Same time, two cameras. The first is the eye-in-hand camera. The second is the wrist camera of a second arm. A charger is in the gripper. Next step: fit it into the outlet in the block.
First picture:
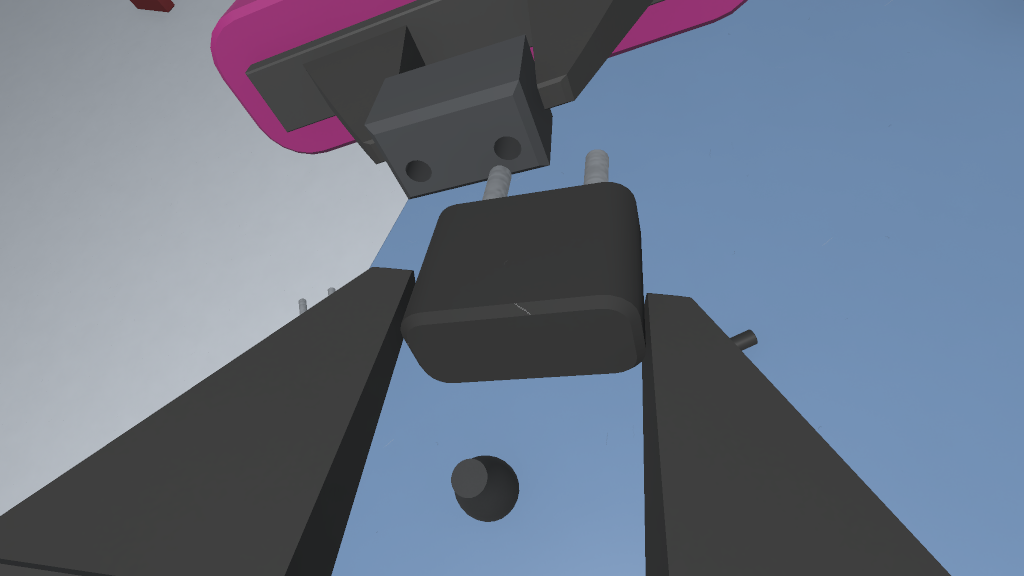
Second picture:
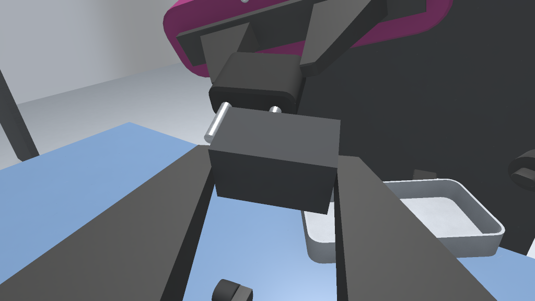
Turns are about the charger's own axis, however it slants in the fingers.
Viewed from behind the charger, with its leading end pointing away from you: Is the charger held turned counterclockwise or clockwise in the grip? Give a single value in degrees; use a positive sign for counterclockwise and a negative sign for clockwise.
+16
